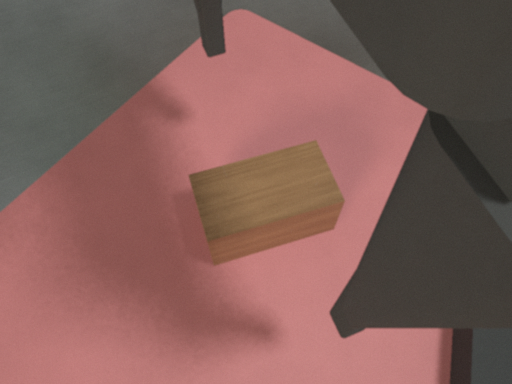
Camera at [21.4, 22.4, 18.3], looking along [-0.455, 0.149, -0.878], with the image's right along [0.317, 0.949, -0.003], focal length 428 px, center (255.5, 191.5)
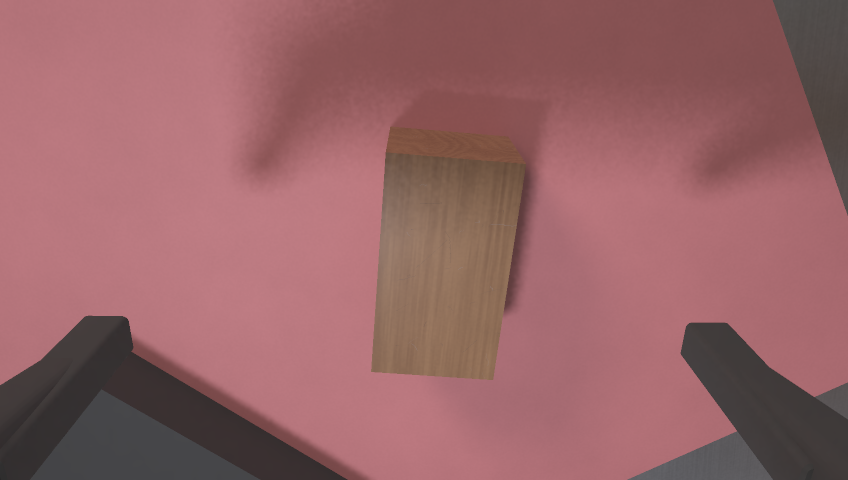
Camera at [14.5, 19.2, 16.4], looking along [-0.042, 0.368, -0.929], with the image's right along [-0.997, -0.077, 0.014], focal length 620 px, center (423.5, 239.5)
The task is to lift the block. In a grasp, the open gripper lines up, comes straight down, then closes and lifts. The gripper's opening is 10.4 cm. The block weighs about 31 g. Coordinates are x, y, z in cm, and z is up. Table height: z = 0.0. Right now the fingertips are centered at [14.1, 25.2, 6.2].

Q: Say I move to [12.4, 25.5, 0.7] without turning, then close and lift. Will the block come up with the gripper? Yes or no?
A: Yes

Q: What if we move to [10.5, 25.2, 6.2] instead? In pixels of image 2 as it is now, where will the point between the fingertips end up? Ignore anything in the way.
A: [598, 347]

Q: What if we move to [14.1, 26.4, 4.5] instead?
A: [406, 344]

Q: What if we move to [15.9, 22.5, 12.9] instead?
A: [174, 476]

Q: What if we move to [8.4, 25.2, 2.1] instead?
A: [635, 267]

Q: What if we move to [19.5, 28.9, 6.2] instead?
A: [137, 473]

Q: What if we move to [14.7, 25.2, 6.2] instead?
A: [378, 334]
